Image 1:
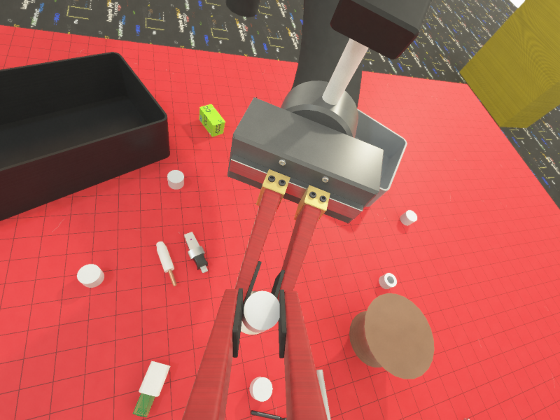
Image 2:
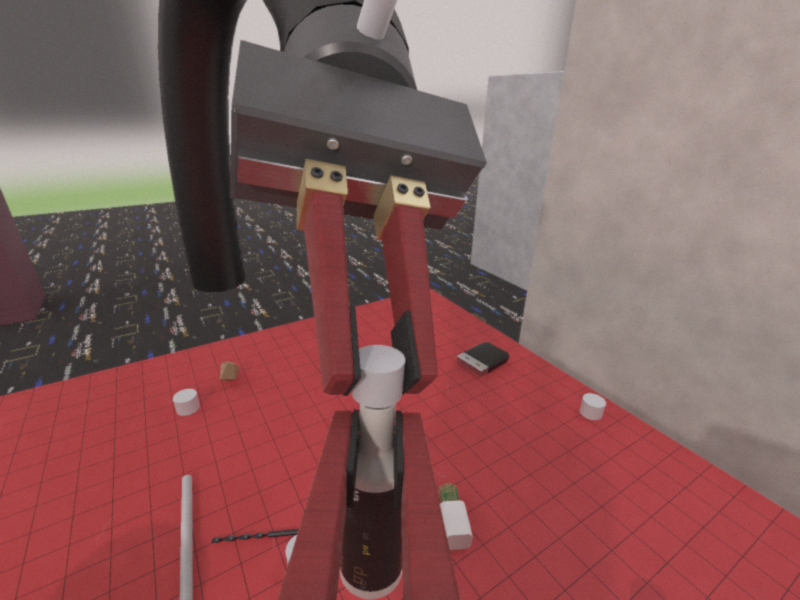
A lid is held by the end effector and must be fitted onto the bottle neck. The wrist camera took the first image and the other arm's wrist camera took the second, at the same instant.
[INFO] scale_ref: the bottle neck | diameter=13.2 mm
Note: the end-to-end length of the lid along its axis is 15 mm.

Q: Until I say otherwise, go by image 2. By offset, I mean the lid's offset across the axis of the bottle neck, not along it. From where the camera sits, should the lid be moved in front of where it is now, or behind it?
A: in front

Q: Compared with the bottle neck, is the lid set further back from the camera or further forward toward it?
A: Further back

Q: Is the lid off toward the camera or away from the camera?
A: away from the camera

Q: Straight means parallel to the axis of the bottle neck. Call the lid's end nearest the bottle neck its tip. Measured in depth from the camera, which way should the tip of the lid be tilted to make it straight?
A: Toward the camera
